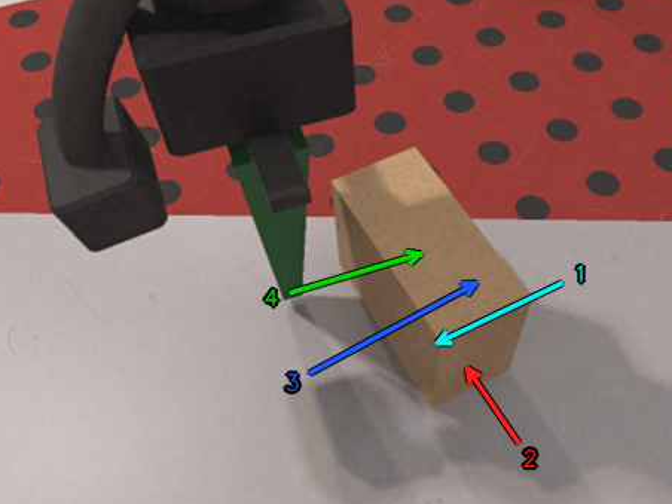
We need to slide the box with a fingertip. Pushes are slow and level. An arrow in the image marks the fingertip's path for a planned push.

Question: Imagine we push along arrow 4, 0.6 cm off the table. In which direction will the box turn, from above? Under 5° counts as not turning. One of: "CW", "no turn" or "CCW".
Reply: CW
